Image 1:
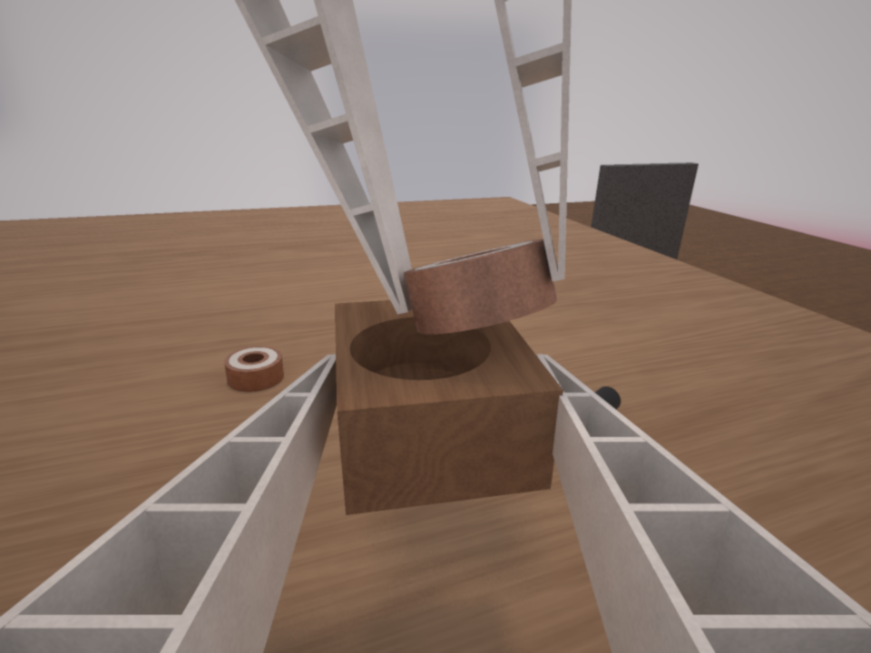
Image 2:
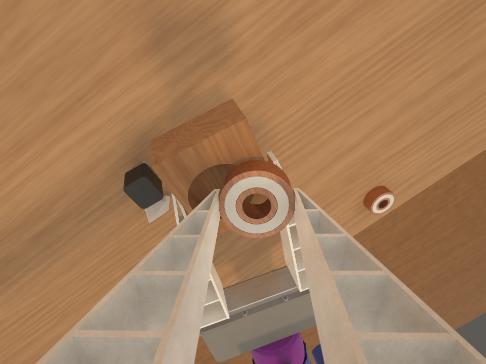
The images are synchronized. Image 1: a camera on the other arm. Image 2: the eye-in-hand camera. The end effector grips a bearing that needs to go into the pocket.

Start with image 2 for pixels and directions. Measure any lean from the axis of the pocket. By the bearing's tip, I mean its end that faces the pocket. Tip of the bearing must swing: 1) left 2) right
1
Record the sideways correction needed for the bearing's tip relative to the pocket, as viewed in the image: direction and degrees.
Left, 12°
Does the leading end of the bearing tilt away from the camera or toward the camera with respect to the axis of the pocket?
away
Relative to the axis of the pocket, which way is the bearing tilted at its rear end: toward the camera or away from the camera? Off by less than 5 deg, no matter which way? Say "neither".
toward
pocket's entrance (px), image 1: (420, 344)
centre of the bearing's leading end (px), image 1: (486, 314)
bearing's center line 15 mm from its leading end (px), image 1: (473, 259)
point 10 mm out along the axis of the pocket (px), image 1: (420, 311)
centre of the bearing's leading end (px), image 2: (256, 192)
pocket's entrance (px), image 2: (222, 193)
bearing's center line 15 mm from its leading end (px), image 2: (256, 205)
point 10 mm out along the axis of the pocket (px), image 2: (226, 204)
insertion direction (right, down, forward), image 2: [-0.26, -0.56, 0.79]
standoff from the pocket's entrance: 9.3 mm
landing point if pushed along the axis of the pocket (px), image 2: (251, 183)
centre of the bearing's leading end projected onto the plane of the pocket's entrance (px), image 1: (484, 344)
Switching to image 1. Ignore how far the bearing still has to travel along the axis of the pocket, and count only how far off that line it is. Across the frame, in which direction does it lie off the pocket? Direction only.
right
